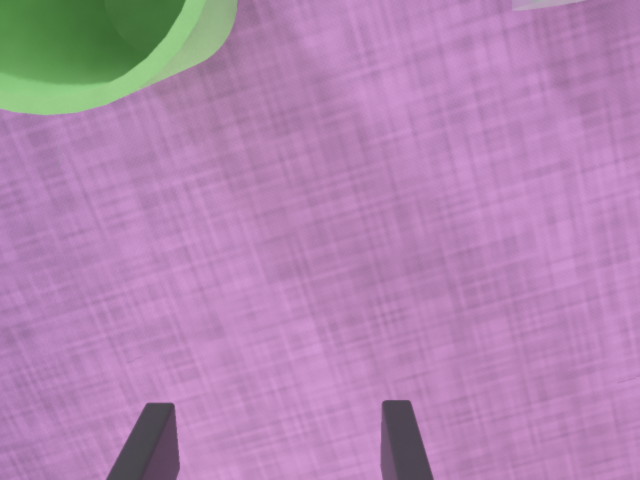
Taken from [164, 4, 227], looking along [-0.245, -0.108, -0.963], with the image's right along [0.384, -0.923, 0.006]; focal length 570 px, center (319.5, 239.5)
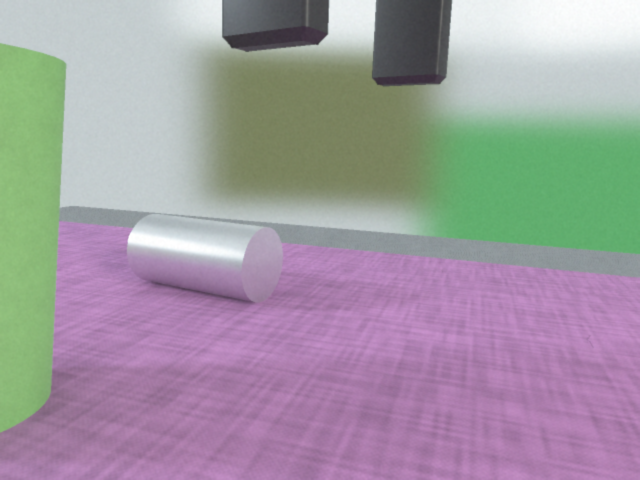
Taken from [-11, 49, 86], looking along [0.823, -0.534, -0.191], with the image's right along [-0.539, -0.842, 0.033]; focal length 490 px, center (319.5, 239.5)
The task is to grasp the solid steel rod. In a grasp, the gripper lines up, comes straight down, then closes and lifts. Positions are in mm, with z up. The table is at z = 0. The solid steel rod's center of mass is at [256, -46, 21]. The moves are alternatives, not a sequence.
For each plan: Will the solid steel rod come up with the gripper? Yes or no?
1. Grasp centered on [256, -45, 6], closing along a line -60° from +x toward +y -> Yes
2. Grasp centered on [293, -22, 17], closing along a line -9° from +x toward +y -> No
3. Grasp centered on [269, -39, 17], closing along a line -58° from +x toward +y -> Yes
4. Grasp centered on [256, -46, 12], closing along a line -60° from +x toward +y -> Yes
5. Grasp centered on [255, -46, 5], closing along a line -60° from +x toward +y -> Yes
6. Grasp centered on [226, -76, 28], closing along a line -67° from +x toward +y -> No
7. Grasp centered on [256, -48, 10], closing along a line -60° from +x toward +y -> Yes
